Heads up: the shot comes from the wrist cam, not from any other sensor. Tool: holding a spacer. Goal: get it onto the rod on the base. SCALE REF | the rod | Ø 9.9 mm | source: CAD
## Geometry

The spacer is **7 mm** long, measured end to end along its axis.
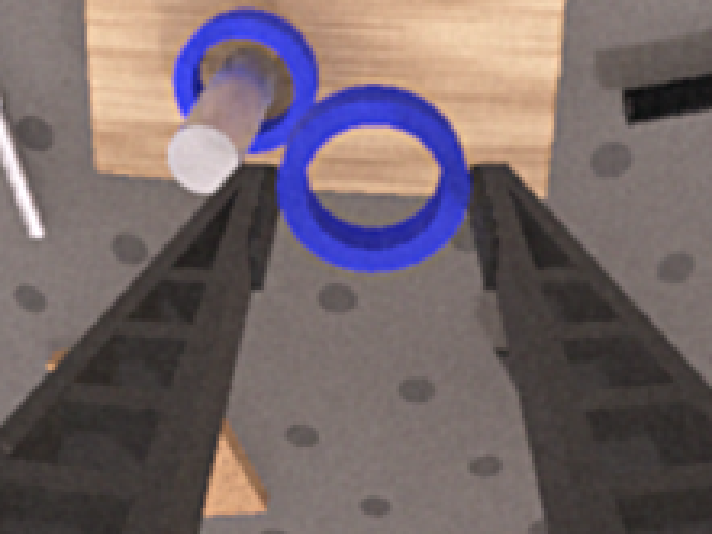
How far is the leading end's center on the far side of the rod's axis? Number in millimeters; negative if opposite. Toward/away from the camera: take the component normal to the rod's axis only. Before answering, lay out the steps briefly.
Leading end at (373, 168), rod at (202, 160)
Gap along the axis ≈ 0.8 mm
Pushed straight on, it lands at (374, 166)
Its miss has a component of 49.5 px toward the camera
Scale that way ≈ 6.82 px/mm
Offset = 49.5 / 6.82 = 7.3 mm
Final answer: -7.3
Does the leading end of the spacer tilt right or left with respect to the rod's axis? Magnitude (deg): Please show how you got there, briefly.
Leading end at (373, 168)
10 mm back along its center line: (373, 202)
If it were straight, that would be at (369, 204)
The difference has a component of 3.6 px right
At about 8.43 px/mm, that's 3.6 / 8.43 = 0.4 mm
Its rear end leans asin(0.4 / 10) = 2° that way, so its leading end points left
Final answer: 2 degrees left
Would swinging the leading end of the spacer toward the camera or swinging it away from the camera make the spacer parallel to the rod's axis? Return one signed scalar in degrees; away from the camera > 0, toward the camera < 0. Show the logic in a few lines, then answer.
Leading end at (373, 168)
10 mm back along its center line: (373, 202)
If it were straight, that would be at (369, 204)
The difference has a component of 2.7 px toward the camera
At about 7.48 px/mm, that's 2.7 / 7.48 = 0.4 mm
Its rear end leans asin(0.4 / 10) = 2° that way, so its leading end points away from the camera
Final answer: -2
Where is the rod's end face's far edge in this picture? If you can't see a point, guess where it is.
(193, 190)
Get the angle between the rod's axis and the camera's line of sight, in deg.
28
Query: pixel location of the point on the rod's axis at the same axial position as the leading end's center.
(201, 162)
